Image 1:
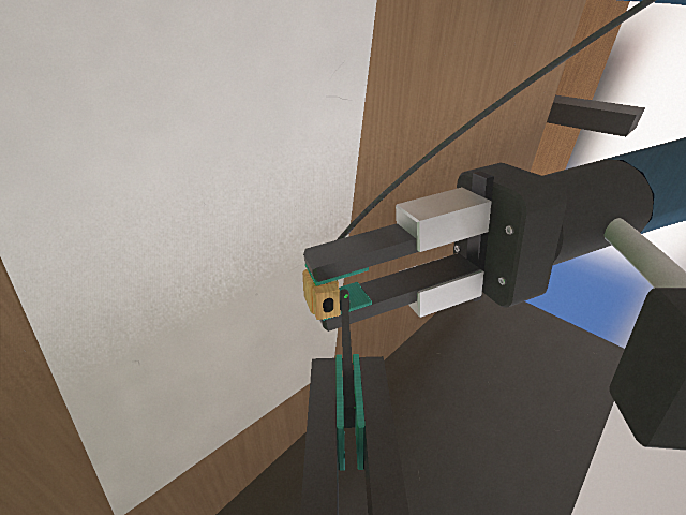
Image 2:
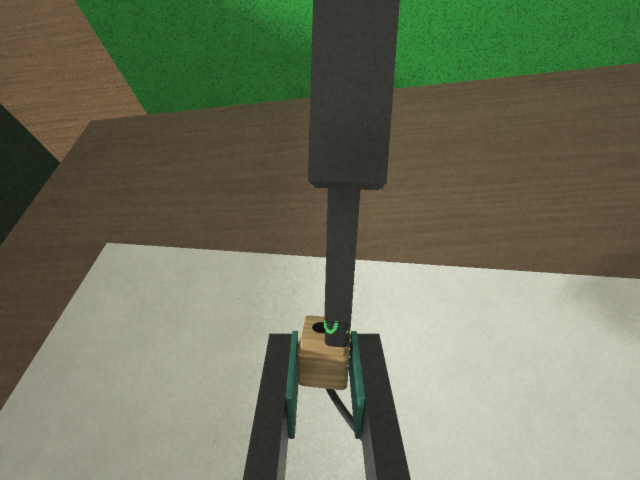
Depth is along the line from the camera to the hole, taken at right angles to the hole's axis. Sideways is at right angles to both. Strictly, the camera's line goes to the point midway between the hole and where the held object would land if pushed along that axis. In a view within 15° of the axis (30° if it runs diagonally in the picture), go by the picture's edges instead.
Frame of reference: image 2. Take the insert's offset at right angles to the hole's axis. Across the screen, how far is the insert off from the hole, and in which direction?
4 mm to the right
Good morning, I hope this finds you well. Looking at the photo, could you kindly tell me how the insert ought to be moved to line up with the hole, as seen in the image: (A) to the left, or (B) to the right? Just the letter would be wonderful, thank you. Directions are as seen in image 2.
A
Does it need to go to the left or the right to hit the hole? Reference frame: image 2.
left
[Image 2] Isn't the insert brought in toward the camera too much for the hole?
Yes
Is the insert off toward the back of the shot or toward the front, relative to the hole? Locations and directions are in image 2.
Toward the front
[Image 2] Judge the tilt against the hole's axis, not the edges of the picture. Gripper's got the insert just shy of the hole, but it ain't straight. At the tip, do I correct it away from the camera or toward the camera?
Away
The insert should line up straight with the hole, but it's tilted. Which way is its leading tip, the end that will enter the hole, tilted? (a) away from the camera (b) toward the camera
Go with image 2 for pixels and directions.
b
